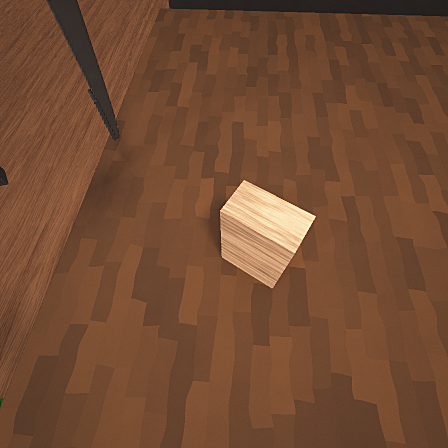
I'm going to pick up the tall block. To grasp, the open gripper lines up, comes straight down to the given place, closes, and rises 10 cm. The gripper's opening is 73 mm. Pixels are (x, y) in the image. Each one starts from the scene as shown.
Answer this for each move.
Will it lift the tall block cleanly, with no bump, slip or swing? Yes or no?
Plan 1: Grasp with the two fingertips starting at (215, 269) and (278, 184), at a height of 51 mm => Yes
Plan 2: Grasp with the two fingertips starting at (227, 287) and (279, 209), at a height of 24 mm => Yes
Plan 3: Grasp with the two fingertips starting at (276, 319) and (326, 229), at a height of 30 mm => No
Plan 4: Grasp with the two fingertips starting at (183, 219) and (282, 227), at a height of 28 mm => No
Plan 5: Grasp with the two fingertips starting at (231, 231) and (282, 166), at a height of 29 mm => No
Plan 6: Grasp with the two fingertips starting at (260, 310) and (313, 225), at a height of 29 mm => Yes
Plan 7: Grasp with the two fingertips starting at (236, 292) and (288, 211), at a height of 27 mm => Yes
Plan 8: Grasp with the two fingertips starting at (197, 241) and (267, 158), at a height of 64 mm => Yes
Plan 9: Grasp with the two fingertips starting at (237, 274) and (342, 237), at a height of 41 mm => No
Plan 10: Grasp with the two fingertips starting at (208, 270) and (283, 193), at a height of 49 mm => Yes
